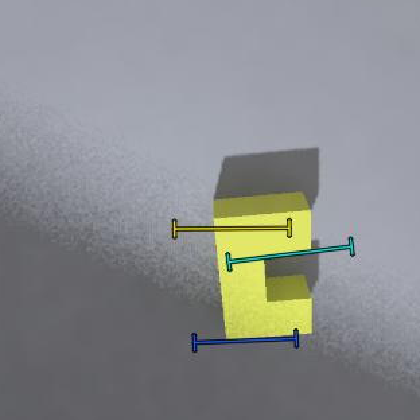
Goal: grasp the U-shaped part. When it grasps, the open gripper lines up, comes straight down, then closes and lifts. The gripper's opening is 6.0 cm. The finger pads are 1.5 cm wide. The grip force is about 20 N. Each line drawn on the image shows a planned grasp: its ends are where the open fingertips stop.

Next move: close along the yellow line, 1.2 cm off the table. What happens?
A finger hits the U-shaped part on the way in.
